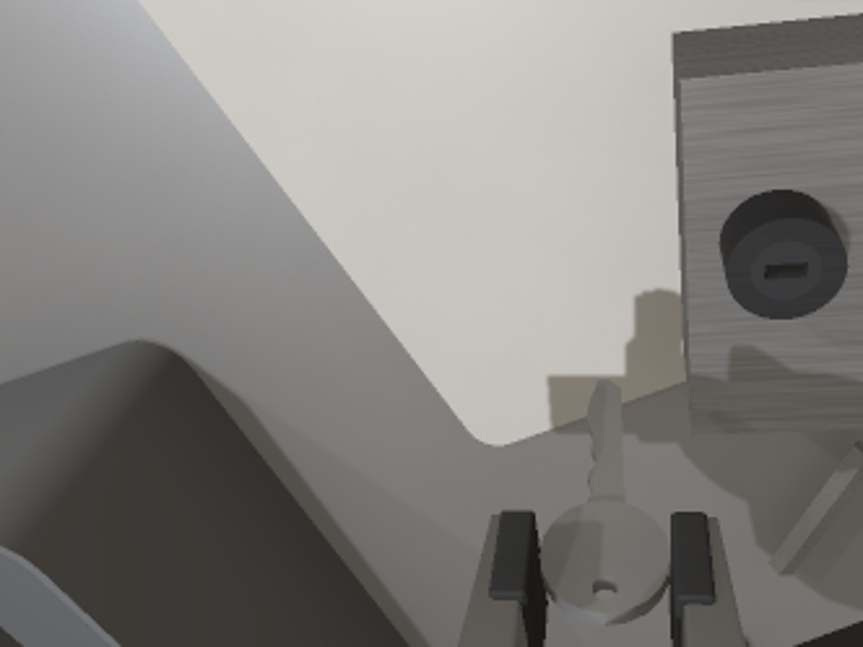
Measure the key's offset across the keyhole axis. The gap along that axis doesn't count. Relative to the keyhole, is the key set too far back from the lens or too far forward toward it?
Too far back from the lens, 20 mm.
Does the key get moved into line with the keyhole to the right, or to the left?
right
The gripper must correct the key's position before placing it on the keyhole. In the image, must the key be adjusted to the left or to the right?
To the right
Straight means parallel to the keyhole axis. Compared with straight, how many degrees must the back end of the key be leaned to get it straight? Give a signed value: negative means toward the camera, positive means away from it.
-3.9°
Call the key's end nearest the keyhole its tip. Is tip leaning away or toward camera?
toward
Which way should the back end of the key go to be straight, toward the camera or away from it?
Toward the camera, by 3.9°.
